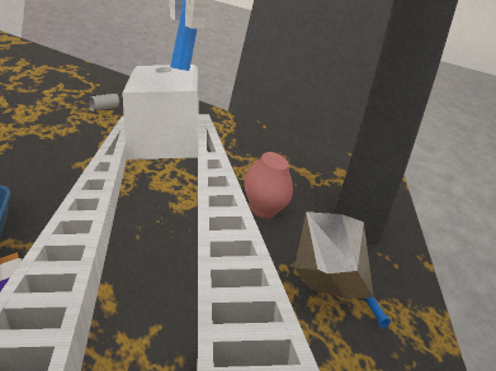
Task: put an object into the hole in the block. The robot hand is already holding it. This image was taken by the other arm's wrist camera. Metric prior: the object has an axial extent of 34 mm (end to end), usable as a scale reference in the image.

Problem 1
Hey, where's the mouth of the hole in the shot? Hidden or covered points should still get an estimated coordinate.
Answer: (163, 69)
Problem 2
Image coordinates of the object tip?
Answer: (179, 69)
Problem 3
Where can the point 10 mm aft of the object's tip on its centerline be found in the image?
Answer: (185, 39)
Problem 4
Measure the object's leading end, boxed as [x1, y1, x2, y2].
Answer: [170, 67, 189, 70]
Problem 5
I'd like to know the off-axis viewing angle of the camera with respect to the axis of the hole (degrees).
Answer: 70
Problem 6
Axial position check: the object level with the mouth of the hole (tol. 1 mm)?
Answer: No
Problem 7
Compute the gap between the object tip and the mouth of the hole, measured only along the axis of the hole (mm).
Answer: 10
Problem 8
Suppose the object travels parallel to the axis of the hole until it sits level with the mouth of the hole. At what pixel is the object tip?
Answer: (180, 95)
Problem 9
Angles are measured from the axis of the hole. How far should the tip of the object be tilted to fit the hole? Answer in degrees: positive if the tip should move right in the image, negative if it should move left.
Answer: +14°
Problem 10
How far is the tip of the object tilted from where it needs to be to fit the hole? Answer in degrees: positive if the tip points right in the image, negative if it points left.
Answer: -14°
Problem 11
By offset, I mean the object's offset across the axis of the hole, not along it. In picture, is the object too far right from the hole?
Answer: Yes
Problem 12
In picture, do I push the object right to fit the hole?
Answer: No
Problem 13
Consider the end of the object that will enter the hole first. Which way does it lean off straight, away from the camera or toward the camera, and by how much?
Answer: Toward the camera, 17°
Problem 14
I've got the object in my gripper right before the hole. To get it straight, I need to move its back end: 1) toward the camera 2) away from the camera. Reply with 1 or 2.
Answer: 1
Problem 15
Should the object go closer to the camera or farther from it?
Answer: Farther
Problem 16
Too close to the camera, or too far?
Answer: Too close.
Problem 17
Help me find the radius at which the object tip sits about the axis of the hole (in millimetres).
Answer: 27
